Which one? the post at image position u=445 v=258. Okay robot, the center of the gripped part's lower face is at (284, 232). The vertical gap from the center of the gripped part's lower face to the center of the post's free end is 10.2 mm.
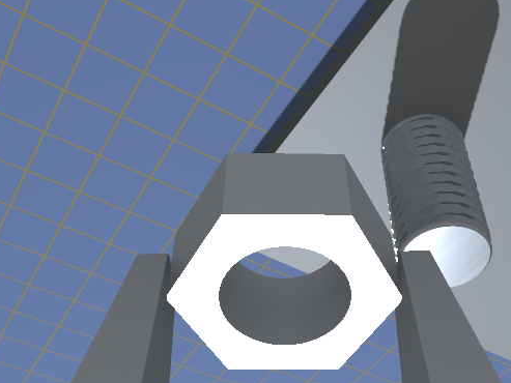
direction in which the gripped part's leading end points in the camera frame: [-0.03, -0.64, 0.77]
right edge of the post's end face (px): (490, 253)
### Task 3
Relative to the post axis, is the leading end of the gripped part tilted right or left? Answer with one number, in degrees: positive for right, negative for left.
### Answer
-1
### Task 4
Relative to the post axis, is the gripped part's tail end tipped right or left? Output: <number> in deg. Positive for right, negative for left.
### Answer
1
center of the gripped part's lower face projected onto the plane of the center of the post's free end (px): (283, 184)
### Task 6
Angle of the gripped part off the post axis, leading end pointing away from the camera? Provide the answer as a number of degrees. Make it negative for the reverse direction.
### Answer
7
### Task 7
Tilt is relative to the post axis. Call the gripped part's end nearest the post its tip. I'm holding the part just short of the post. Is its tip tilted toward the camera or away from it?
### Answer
Away from the camera.
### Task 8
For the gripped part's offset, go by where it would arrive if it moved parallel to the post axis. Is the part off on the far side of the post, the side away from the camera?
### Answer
No
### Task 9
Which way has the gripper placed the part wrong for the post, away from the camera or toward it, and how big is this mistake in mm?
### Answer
Toward the camera, 19.9 mm.
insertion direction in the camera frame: [-0.03, -0.73, 0.69]
